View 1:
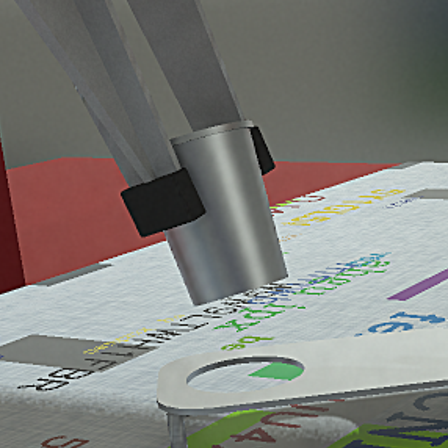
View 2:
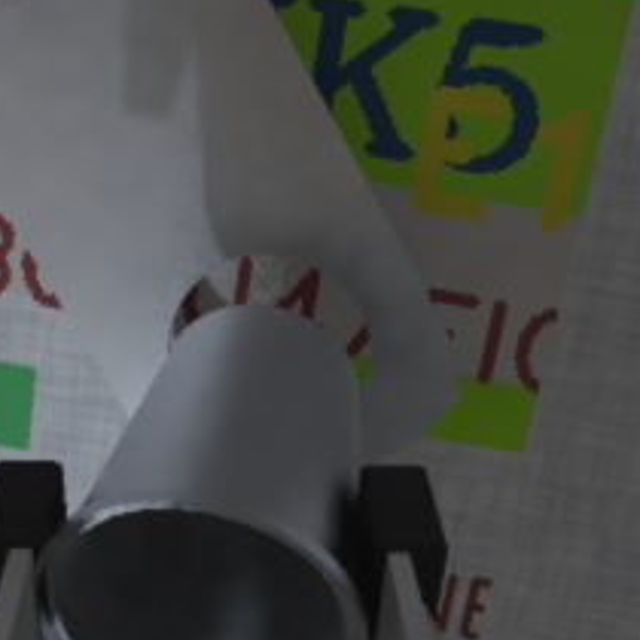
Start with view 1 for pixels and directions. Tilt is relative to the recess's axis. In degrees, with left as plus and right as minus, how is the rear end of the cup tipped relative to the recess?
+11.7°
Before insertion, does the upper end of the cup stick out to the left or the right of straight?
left
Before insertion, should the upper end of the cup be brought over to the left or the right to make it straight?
right
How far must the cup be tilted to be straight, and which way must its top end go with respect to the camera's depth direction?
11.5 degrees, top end toward the camera
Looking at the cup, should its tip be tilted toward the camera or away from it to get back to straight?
away
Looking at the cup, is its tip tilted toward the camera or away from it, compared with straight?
toward
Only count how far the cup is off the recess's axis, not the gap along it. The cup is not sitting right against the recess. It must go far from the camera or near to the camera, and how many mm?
Far from the camera, by 2 mm.
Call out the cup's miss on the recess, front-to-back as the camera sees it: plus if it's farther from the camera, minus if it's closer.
-2 mm
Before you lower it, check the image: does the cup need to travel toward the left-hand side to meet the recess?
Yes
